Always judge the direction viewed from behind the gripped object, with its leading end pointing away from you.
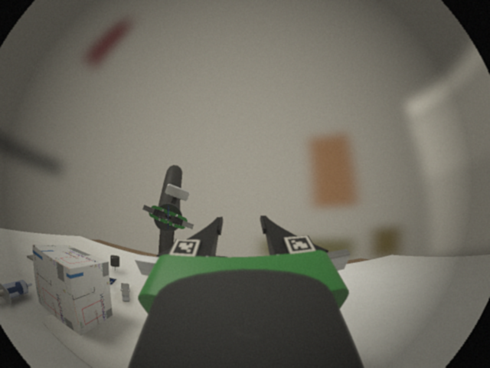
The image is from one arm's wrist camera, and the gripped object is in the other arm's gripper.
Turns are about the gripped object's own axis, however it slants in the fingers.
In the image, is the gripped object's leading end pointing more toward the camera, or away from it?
toward
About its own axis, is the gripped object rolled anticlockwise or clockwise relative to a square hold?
clockwise
